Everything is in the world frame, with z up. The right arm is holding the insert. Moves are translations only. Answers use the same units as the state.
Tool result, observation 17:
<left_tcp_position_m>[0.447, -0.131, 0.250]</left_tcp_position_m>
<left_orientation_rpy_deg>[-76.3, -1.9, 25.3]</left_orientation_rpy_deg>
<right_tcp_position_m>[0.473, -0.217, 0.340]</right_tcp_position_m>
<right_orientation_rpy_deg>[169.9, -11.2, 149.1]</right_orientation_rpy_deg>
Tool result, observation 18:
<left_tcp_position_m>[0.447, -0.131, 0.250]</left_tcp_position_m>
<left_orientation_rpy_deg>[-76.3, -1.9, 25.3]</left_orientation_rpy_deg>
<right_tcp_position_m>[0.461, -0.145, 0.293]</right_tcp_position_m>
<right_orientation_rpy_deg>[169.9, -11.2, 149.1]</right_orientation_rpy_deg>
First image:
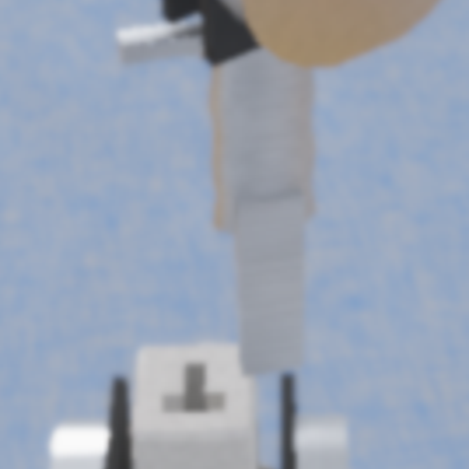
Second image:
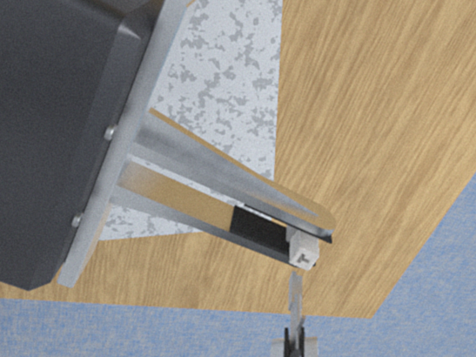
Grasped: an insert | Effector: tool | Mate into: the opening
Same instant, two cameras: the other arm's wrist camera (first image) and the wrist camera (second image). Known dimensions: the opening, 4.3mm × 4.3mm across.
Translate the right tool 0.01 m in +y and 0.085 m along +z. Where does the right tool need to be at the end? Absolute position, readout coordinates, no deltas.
[0.461, -0.135, 0.378]

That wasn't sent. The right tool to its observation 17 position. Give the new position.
[0.473, -0.217, 0.340]
